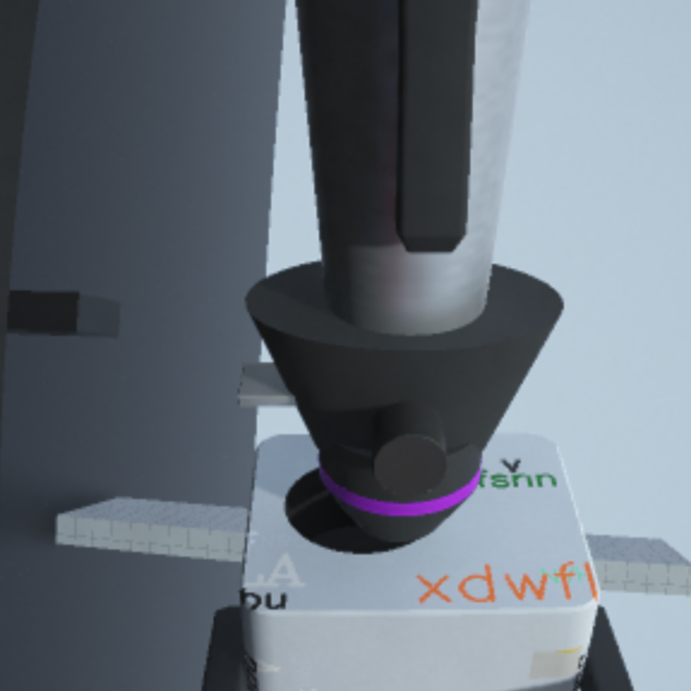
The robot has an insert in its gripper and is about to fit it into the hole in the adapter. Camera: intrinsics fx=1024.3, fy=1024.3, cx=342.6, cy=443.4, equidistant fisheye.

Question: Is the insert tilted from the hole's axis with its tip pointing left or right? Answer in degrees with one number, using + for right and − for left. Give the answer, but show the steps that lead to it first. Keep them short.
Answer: Tip at [397, 515]
30 mm back along its center line: [406, 266]
If it were straight, that would be at [406, 266]
The difference has a component of 0.0 px left
At about 10.5 px/mm, that's 0.0 / 10.5 = 0.0 mm
Its rear end leans asin(0.0 / 30) = 0° that way
So: 0

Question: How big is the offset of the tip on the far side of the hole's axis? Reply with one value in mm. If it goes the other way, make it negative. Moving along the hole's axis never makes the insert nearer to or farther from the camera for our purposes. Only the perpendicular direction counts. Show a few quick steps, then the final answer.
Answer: Tip at [397, 515], hole at [361, 503]
Gap along the axis ≈ 0.8 mm
Pushed straight in, it lands at [397, 520]
Its miss has a component of 15.6 px to the near side
Scale that way ≈ 5.49 px/mm
Offset = 15.6 / 5.49 = 2.8 mm
So: -2.8

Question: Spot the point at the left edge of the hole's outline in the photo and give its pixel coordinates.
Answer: [284, 501]

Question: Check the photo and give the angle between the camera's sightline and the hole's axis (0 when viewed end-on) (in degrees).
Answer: 52 degrees

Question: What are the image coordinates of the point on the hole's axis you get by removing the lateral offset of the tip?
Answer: [361, 498]
